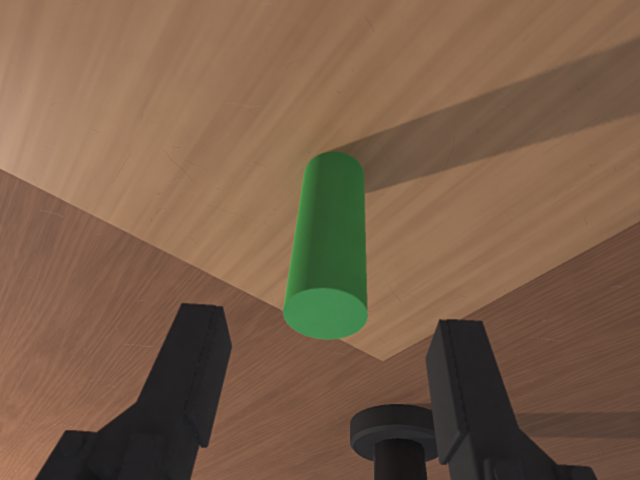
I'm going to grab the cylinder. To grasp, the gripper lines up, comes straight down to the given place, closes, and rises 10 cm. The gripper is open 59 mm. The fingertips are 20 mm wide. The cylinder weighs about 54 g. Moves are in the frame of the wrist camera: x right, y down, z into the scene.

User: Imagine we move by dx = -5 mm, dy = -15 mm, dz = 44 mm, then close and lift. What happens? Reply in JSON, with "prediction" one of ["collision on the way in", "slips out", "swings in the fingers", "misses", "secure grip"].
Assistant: {"prediction": "secure grip"}
